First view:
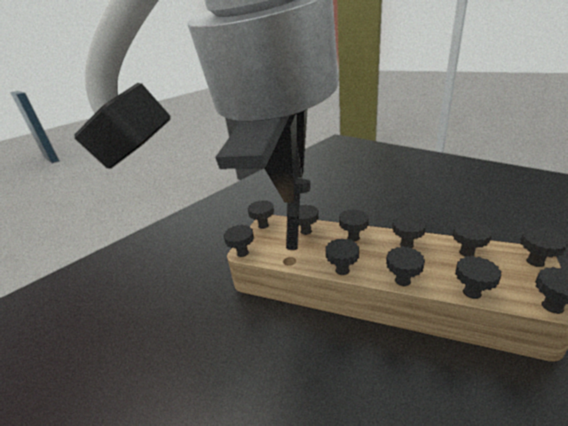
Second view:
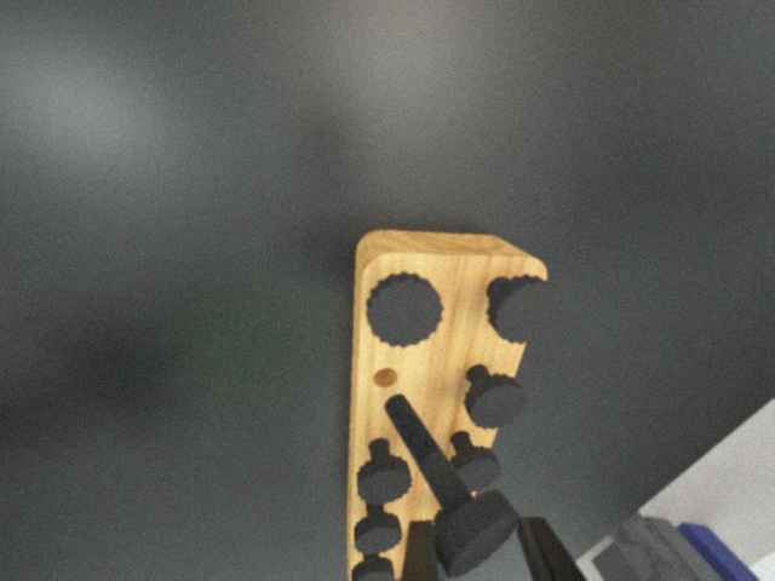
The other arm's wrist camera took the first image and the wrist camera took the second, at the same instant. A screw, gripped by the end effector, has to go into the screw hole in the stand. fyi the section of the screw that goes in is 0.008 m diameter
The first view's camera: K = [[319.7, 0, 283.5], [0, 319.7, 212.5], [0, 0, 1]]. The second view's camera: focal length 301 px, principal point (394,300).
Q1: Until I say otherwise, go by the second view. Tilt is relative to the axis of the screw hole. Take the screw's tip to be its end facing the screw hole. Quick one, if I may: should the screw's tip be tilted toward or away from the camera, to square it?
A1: Away

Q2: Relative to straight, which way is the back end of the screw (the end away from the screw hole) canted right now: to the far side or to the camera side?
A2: Far side

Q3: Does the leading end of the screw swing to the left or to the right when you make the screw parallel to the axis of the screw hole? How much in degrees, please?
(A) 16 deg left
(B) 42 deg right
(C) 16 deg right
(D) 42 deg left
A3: C

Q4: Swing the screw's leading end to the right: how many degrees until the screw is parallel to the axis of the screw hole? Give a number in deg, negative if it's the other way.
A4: 16

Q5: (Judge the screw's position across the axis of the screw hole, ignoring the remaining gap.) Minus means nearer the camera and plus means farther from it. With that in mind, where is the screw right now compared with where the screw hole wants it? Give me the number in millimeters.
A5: +2.3 mm

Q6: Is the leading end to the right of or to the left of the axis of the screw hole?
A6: right

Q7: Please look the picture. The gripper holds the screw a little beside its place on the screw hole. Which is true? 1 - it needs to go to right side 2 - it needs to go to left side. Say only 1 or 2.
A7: 2
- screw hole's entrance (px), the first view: (289,261)
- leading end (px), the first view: (291,248)
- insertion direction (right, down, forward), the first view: [0.11, 0.85, 0.52]
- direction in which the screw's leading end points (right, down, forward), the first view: [-0.02, 0.96, 0.28]
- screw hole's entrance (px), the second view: (385,378)
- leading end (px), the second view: (394,402)
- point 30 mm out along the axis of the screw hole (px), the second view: (403,457)
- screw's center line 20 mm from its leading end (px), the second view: (428,456)
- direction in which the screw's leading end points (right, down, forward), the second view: [-0.45, -0.45, 0.77]
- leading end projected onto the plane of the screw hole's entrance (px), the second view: (389,382)
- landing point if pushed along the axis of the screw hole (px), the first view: (293,260)

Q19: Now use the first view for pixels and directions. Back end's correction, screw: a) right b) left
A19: b
